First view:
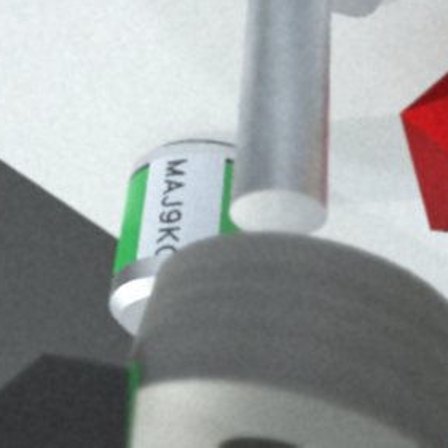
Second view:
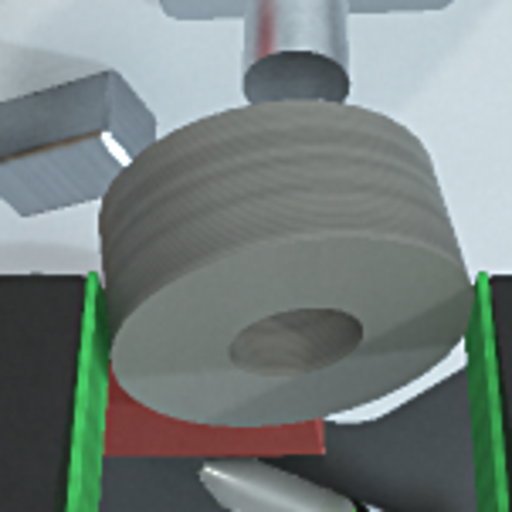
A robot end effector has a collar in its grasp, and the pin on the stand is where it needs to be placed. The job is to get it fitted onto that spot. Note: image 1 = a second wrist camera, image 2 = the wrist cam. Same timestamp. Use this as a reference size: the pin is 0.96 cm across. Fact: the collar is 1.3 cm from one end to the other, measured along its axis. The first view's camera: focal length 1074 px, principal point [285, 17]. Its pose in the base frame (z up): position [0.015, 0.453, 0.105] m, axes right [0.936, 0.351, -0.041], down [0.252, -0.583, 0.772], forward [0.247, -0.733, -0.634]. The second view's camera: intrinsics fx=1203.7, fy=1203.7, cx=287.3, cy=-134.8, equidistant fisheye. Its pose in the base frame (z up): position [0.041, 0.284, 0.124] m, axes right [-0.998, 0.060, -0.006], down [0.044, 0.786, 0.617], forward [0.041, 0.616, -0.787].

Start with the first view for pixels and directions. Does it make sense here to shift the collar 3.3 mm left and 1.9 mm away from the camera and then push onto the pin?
No. Tilt the collar's tail end 10° right and 4° away from the camera, pivoting on its leading end. Then make that move, and guide it straight on.
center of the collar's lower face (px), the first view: [309, 319]
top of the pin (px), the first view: [278, 215]
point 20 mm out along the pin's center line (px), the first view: [268, 421]
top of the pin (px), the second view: [295, 86]
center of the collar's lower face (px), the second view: [268, 210]
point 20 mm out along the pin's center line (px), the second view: [295, 276]
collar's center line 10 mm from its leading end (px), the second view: [289, 309]
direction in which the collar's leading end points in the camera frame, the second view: [-0.17, -0.60, 0.78]
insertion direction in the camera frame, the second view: [0.01, -0.62, 0.79]
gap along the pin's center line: 11.4 mm
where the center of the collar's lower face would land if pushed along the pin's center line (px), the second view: [270, 108]
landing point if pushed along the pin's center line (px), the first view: [312, 207]
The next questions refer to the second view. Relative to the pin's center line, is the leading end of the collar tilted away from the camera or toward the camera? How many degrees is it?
1° away
